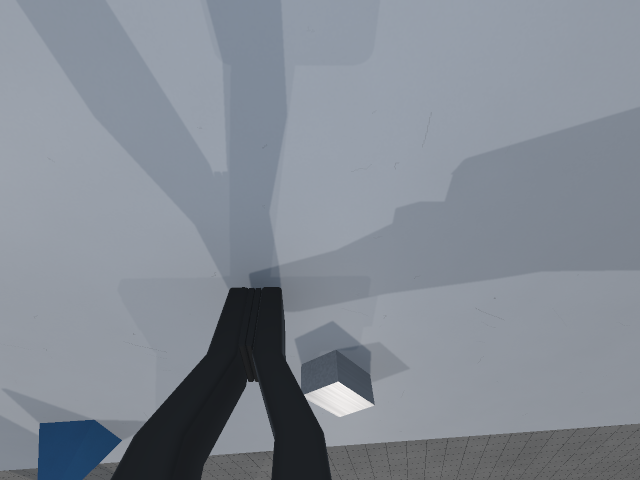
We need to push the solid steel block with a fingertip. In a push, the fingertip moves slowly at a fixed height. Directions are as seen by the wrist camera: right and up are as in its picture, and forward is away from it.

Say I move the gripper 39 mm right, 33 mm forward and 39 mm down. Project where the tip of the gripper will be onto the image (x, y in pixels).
(350, 371)

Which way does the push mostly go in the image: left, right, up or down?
right

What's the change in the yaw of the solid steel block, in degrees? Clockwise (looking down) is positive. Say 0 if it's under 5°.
43
